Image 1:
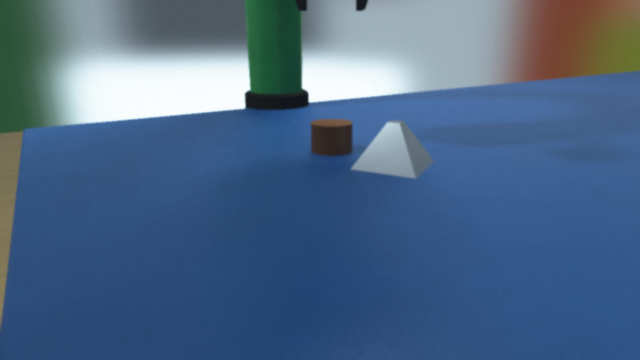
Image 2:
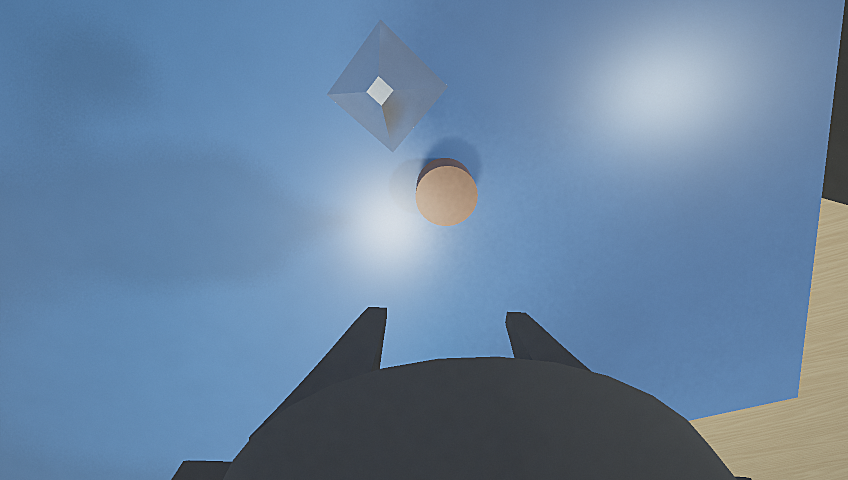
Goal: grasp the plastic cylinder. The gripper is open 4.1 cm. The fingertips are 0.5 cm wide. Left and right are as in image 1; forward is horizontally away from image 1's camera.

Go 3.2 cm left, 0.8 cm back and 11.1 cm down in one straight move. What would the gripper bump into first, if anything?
The plastic cylinder
